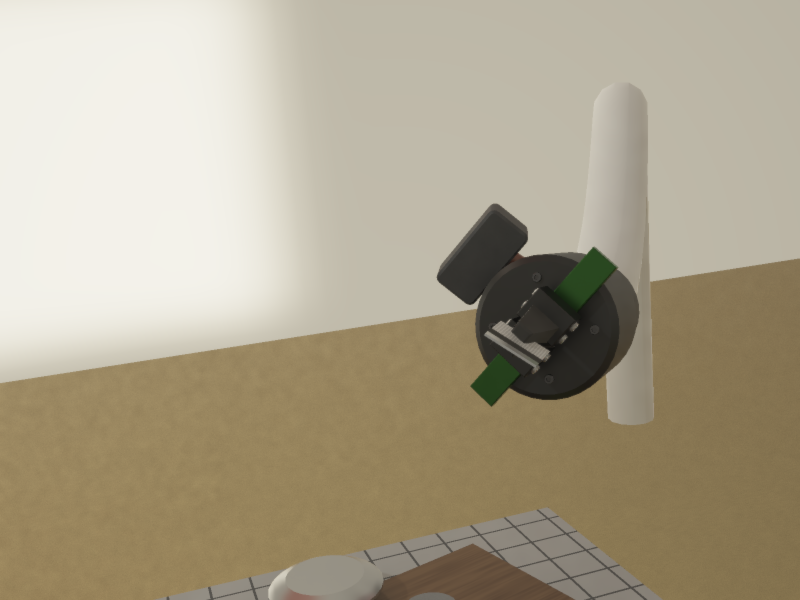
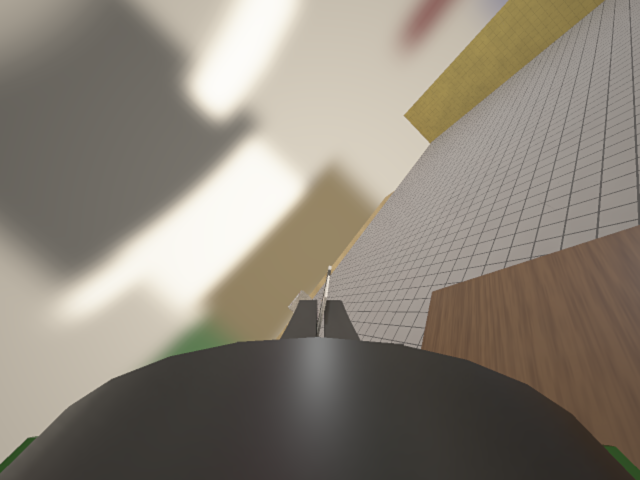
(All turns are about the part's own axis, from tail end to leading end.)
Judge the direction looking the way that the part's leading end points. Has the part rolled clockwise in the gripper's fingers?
yes
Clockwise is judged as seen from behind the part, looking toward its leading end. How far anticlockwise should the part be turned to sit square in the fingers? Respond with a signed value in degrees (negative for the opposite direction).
+10
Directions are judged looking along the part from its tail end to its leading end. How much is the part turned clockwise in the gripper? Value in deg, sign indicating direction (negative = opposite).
+10
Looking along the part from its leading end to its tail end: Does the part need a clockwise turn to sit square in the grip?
yes
